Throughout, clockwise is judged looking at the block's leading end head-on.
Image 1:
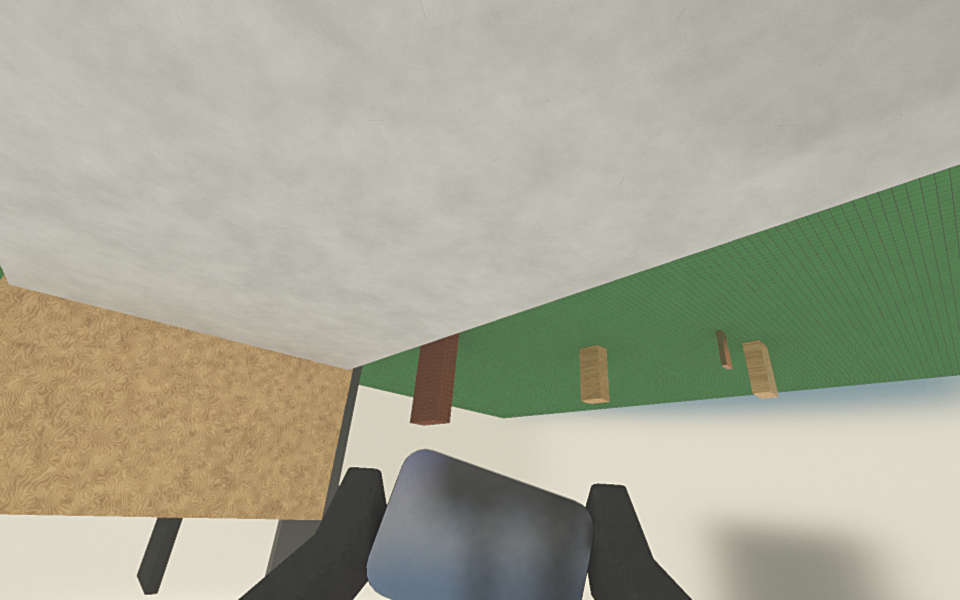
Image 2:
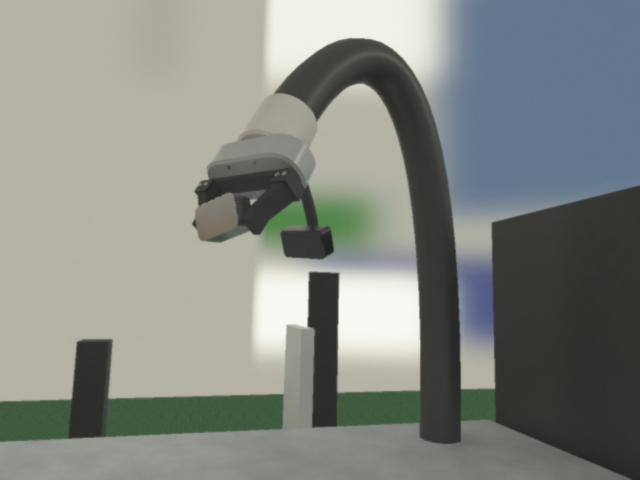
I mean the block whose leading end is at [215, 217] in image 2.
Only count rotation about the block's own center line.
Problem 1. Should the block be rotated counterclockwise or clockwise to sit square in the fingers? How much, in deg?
Clockwise, 15°
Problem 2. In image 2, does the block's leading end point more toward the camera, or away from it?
Toward
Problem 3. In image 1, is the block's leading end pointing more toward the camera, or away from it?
Away
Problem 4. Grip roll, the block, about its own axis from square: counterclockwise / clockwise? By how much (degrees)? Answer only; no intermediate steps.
Counterclockwise, 15°
